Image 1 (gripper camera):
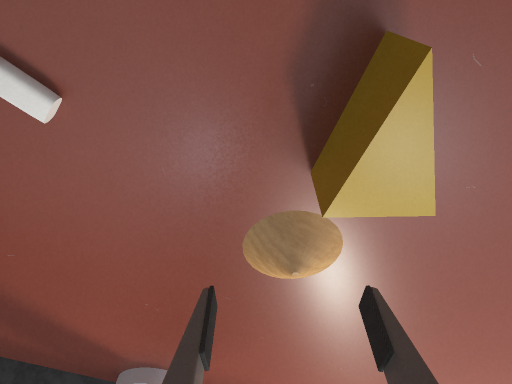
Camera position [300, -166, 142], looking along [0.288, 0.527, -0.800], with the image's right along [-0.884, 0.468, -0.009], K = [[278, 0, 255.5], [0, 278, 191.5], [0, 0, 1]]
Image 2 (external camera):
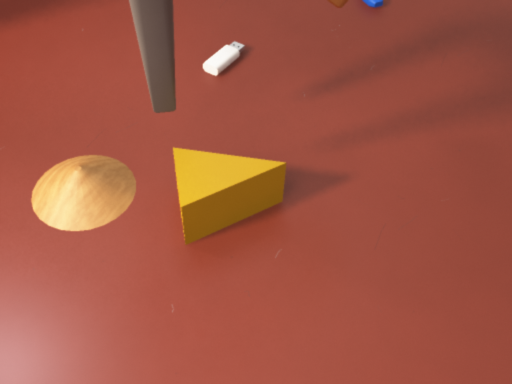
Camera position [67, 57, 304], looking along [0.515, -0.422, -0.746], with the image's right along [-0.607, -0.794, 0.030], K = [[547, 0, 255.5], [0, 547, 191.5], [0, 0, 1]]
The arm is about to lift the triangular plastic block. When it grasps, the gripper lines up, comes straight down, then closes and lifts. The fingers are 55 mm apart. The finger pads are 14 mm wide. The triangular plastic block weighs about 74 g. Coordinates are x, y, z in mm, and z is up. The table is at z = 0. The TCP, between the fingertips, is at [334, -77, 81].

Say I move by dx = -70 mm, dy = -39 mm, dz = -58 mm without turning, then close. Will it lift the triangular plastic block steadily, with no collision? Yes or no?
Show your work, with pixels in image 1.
Open fingertips: [329, 70] and [468, 68]
Their height above the table: 24 mm
Way in: clear.
The fingers overlap it by 17 mm from their tips.
Width at the pads: 11 mm
Once gripped, the pads press on it about 20° from head-on.
Weight: about 74 g
Center of mass: [376, 151], 38 mm horizontally from the middle of where it's gripped
The pads can hold that.
Answer: Yes

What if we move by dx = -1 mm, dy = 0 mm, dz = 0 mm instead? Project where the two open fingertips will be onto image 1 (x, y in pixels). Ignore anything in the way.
[217, 295] and [362, 295]

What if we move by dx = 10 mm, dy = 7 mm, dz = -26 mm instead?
[211, 260] and [327, 259]
